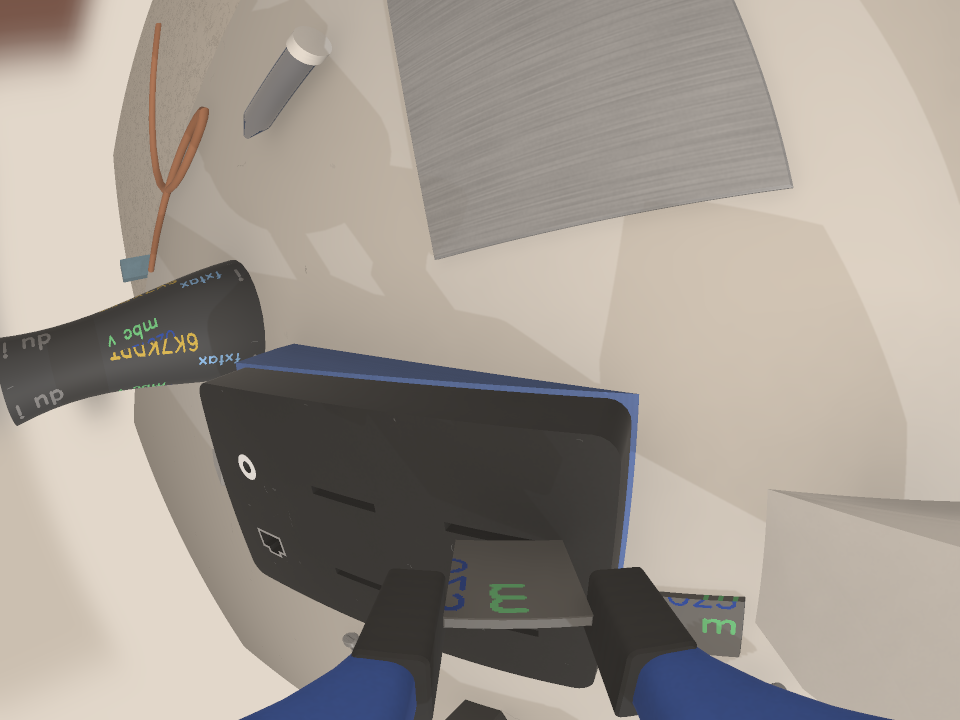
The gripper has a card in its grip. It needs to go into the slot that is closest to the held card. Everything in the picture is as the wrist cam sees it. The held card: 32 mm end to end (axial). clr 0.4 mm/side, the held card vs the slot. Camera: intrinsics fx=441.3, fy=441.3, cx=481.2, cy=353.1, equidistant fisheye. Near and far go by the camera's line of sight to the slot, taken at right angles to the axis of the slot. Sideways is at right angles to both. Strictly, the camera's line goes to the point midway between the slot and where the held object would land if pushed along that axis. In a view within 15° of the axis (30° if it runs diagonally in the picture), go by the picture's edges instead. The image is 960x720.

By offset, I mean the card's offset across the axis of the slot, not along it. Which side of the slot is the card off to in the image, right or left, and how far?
Right, 4.9 mm

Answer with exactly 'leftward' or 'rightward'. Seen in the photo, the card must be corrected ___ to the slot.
leftward

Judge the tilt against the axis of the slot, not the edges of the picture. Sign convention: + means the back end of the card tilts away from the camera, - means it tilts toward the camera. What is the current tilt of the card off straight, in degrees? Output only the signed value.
-25

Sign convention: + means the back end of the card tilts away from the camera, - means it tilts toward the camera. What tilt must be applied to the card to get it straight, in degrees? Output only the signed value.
+25

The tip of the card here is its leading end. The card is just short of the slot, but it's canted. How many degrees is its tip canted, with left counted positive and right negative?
+14°

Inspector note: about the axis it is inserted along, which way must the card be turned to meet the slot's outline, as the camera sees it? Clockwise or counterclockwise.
counterclockwise

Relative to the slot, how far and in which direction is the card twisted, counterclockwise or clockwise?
It's twisted 2° clockwise.

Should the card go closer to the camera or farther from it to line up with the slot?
Farther

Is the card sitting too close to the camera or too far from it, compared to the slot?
Too close
